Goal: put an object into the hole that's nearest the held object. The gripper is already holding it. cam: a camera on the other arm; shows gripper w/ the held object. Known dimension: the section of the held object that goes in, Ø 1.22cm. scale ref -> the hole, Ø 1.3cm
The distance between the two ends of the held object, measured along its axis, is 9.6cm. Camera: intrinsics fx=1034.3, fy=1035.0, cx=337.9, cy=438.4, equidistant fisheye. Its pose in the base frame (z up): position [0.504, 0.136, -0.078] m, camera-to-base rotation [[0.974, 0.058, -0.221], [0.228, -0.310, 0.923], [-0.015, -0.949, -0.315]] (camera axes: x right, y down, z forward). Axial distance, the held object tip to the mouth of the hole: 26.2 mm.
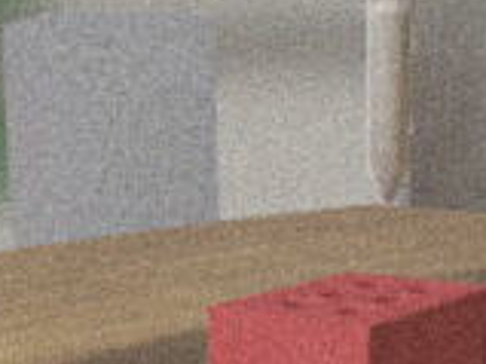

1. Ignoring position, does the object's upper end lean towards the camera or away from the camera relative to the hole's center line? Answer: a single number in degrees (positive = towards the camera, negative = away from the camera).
+18

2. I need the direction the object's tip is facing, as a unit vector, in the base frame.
[-0.07, 0.30, -0.95]

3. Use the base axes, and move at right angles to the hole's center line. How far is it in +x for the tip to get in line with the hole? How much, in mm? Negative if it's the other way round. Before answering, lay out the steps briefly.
Move right ≈ 2.1 mm, along [0.98, 0.18, 0.00]
Move away from the camera ≈ -2.9 mm, along [-0.18, 0.98, 0.00]
x: 2.1 × 0.98 + -2.9 × -0.18 = 2.6 mm
Final answer: +2.6

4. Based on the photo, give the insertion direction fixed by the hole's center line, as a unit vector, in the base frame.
[0.00, 0.00, -1.00]

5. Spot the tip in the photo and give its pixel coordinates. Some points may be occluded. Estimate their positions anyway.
[388, 204]

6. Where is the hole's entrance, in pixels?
[396, 298]

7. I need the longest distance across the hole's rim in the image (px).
46 px

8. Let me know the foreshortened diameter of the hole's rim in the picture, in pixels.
9 px

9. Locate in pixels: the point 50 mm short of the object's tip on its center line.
[390, 28]

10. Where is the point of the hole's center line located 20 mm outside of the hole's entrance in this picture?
[396, 227]

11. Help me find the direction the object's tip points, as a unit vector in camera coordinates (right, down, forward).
[0.01, 0.81, 0.59]

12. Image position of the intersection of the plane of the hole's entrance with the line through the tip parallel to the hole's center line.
[388, 296]
